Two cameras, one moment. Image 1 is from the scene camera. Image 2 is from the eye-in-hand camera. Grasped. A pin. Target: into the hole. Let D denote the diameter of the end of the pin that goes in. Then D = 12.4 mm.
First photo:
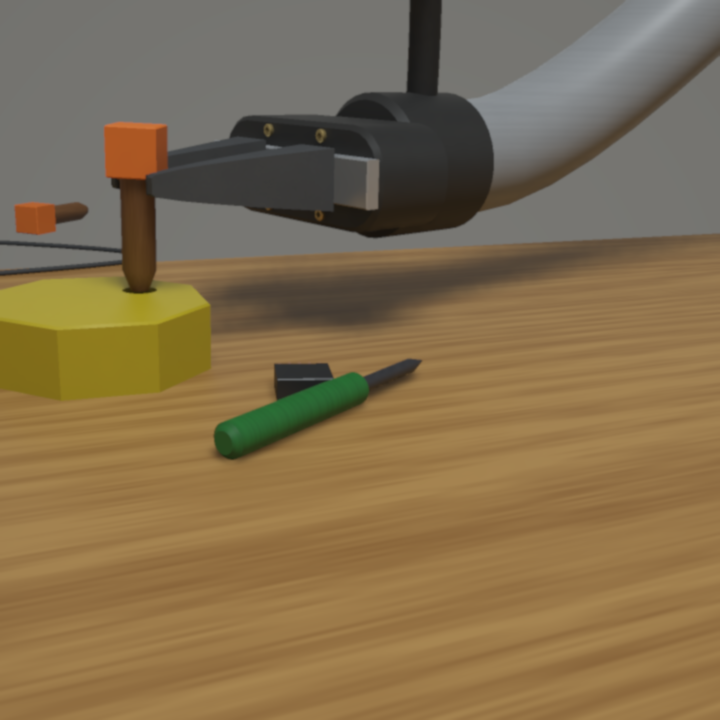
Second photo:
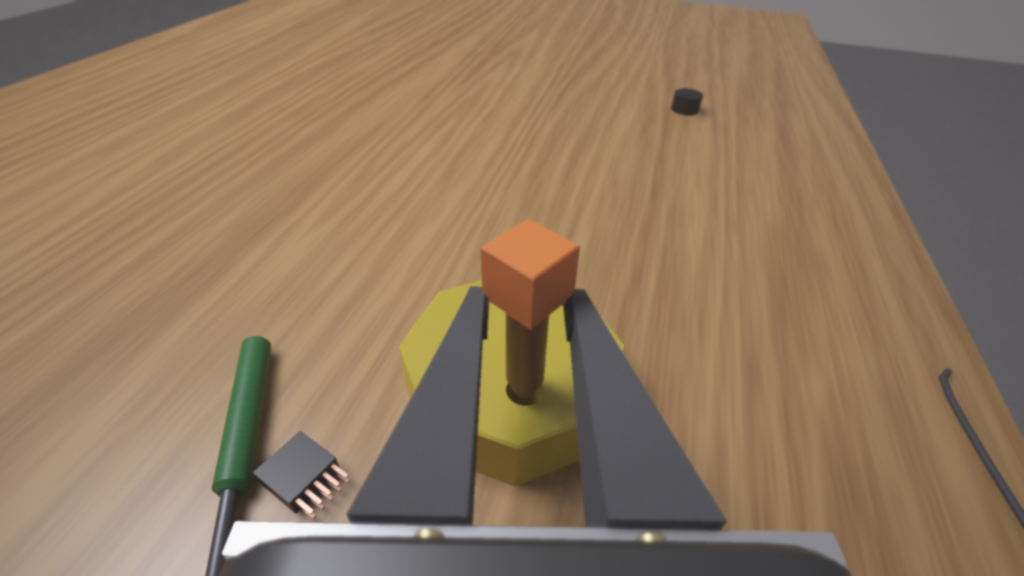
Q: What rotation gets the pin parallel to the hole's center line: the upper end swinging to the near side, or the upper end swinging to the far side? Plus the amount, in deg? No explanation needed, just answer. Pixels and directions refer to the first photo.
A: 1 degree to the far side

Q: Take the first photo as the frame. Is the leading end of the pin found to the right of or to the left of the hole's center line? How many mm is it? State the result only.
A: 0.1 mm right
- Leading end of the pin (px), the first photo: (139, 289)
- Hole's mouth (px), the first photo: (139, 290)
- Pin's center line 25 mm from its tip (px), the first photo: (138, 222)
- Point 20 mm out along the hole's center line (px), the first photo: (137, 236)
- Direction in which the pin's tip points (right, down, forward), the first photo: [-0.05, 0.95, 0.30]
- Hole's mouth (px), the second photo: (524, 389)
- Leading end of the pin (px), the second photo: (524, 389)
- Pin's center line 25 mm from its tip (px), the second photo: (526, 338)
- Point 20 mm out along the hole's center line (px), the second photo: (527, 350)
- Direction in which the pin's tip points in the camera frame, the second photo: [-0.01, 0.74, 0.67]
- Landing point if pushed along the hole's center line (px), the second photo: (524, 390)
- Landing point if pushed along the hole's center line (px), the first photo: (139, 290)

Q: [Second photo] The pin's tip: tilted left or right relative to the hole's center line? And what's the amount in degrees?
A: 1 degree right
